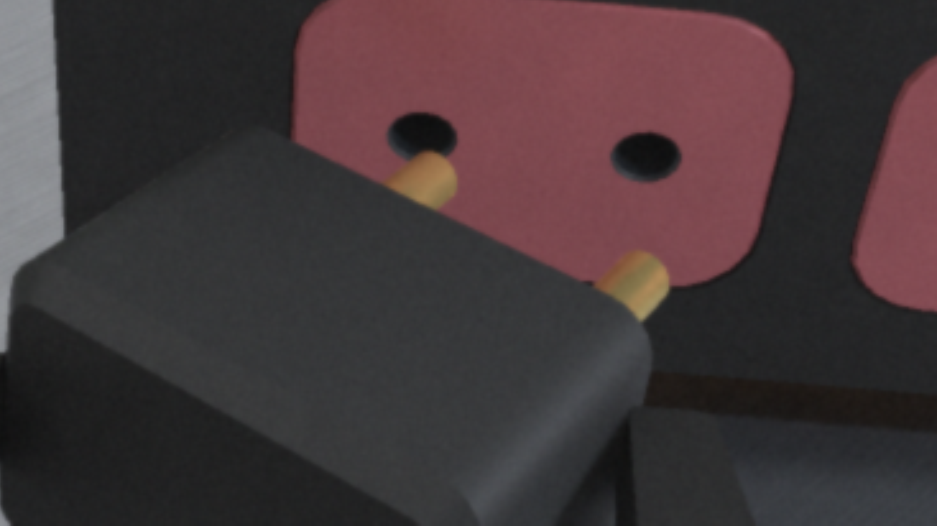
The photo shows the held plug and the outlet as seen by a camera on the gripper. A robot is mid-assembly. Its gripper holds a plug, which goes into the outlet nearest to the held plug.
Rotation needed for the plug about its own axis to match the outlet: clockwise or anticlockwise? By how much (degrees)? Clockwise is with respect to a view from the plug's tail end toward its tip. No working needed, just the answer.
0 degrees

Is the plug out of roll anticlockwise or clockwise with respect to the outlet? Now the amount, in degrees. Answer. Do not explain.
0 degrees

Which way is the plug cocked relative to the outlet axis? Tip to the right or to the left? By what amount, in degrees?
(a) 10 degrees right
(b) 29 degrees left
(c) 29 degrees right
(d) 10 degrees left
c

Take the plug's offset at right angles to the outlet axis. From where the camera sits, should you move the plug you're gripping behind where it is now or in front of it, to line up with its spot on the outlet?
Behind

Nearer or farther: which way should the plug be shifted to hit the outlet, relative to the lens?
Farther

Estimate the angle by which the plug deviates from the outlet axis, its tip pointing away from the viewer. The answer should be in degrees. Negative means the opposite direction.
18

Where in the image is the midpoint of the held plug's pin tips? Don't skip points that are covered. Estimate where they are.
(539, 222)

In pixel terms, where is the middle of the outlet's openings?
(534, 147)

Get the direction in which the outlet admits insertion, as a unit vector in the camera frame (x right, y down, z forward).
[0.03, -0.59, 0.81]

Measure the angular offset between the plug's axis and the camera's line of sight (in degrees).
40 degrees

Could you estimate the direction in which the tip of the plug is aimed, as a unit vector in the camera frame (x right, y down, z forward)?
[0.50, -0.27, 0.82]

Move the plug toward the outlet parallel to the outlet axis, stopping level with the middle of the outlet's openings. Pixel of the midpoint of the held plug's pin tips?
(540, 111)

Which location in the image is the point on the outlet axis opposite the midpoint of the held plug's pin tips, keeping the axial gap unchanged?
(532, 259)
